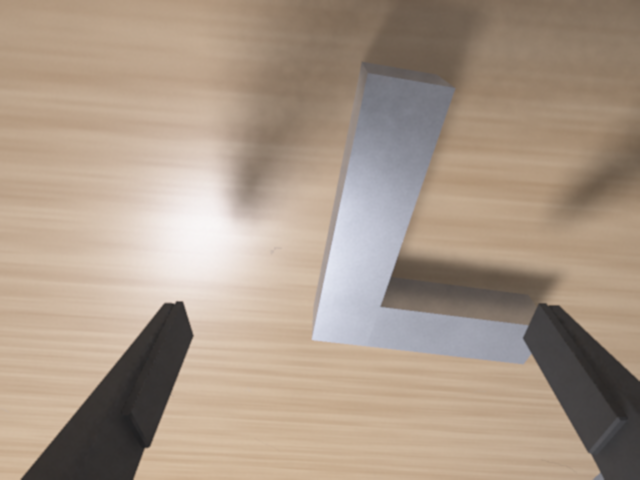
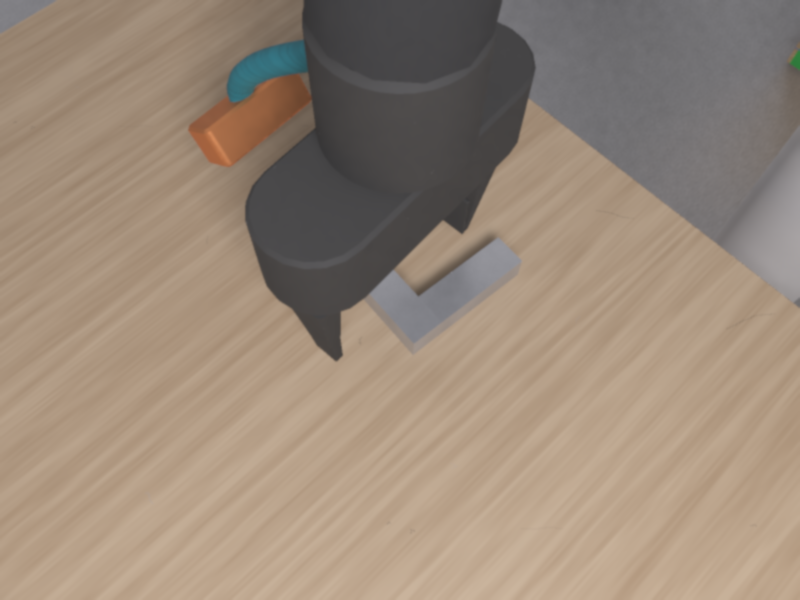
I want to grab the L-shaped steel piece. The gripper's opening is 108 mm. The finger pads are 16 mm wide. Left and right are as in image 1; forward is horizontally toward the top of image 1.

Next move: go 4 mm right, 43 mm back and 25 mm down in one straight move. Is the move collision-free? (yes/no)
no
